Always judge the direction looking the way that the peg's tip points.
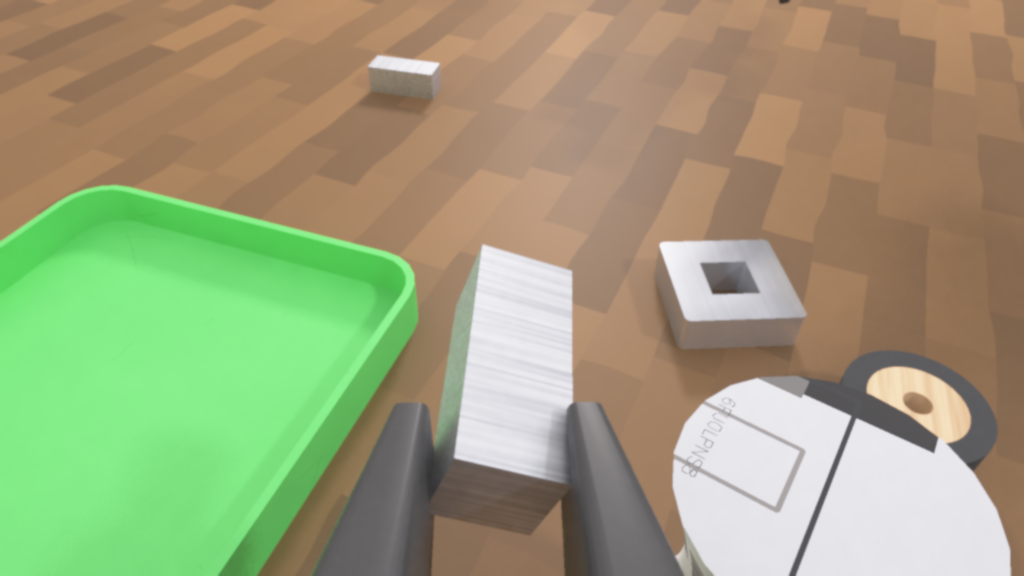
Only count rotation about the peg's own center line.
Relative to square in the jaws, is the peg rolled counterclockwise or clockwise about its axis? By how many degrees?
18.3° clockwise
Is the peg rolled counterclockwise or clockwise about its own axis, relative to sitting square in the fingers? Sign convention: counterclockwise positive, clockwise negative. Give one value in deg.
-18.3
